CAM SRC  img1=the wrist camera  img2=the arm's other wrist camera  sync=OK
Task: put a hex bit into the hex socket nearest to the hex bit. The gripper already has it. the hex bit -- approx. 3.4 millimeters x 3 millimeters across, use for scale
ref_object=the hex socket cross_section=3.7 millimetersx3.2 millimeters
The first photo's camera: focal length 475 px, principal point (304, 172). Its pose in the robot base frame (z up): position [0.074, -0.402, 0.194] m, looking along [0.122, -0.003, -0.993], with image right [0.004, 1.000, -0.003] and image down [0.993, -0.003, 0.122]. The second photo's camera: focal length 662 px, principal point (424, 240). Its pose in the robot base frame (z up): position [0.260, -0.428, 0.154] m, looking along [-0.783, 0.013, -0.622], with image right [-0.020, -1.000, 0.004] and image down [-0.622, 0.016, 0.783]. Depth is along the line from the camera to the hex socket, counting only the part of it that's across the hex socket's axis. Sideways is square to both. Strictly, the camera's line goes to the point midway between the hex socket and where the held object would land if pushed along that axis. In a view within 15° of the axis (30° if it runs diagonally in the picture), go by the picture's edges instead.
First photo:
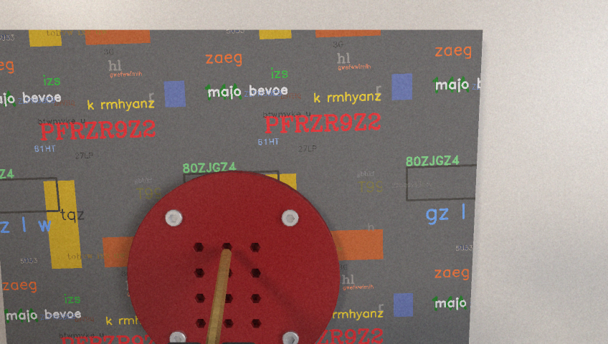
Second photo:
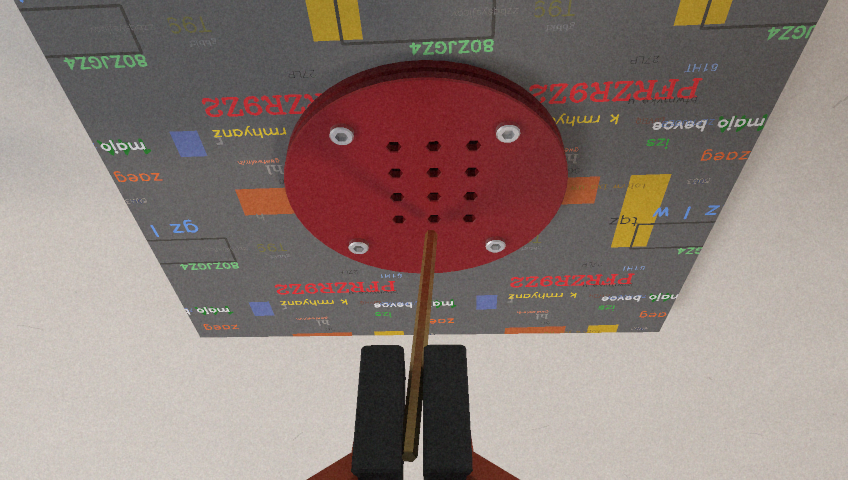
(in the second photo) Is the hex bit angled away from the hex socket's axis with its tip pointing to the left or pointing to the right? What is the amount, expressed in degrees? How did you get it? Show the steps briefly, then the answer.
Tip at (431, 234)
50 mm back along its center line: (417, 371)
If it were straight, that would be at (433, 407)
The difference has a component of 15.5 px to the left
At about 4.6 px/mm, that's 15.5 / 4.6 = 3.4 mm
Its rear end leans asin(3.4 / 50) = 4° that way, so its tip points to the right
Final answer: 4° right
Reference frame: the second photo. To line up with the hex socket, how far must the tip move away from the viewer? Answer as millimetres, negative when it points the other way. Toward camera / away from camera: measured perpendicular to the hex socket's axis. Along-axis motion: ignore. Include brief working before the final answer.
The second photo: tip at (431, 234), hex socket at (434, 219)
The first photo: tip at (226, 252), hex socket at (226, 247)
Let g be the gap along the axis, d the offset away from the second photo's camera, and s the offset to the right in the second photo
s ≈ -0.8 mm
In the second photo it looks 4.0 mm out along the axis: 0.76 g + 0.65 d = 4.0
In the first photo it looks 1.4 mm out along the axis: 0.32 g - 0.81 d + 0.49 s = 1.4
Solving: g = 5.3 mm, d = -0.1 mm
Final answer: 0.1
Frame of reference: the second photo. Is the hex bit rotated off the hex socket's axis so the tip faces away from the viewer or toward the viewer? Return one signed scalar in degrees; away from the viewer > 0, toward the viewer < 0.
16
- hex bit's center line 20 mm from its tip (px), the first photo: (220, 289)
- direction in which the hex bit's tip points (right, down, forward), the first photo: [-0.07, -0.39, 0.92]
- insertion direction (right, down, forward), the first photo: [0.00, -0.12, 0.99]
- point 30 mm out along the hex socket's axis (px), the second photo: (435, 311)
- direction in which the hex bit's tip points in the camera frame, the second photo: [0.07, -0.58, 0.81]
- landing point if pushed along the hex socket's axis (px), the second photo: (431, 219)
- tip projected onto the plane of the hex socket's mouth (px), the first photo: (229, 248)
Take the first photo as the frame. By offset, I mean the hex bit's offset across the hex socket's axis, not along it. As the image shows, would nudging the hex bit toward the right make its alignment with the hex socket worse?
Yes
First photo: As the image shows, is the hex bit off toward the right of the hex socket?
Yes
